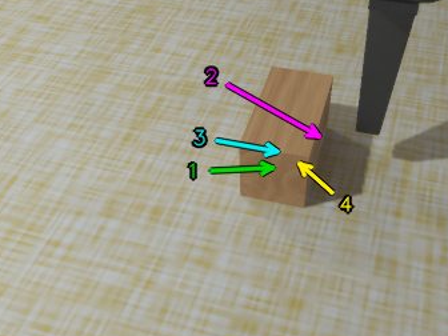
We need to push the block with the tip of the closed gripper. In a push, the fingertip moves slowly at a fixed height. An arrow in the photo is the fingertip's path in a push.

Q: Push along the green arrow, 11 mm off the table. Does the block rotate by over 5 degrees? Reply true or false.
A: true
